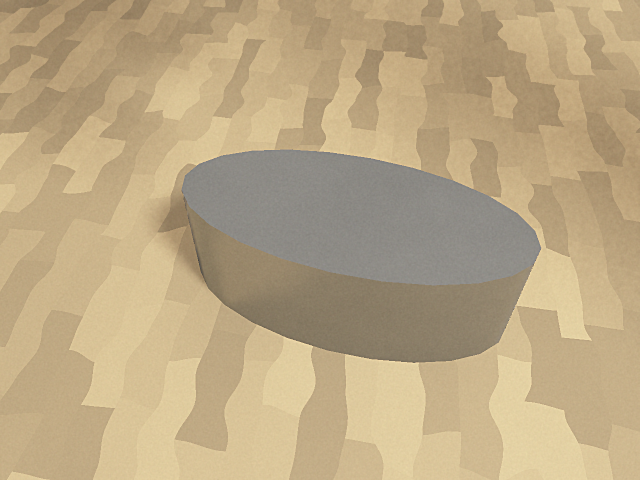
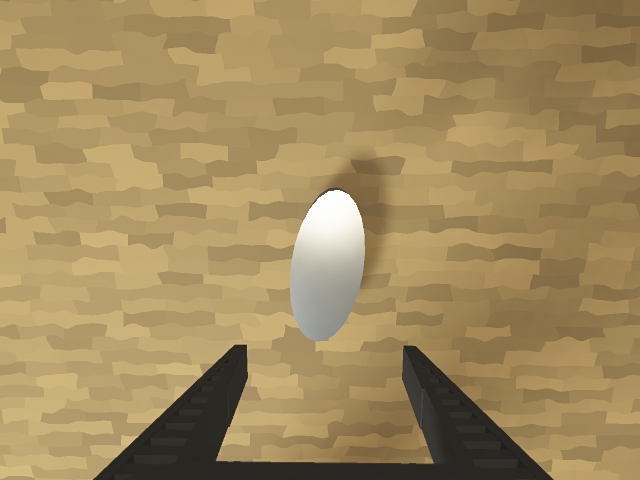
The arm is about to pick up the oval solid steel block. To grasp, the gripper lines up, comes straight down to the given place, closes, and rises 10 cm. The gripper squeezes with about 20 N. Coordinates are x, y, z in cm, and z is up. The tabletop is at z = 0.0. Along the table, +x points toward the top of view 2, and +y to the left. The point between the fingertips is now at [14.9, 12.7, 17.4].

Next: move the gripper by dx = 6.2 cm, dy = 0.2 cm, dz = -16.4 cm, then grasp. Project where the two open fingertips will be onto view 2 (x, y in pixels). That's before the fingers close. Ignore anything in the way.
[283, 187] and [363, 187]

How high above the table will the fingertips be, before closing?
1.0 cm

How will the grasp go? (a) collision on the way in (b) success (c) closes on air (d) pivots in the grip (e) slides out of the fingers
e

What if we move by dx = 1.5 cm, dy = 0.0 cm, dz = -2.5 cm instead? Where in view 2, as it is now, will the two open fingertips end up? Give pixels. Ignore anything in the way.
[256, 304] and [393, 305]

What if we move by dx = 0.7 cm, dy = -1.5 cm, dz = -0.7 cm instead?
[286, 338] and [436, 339]
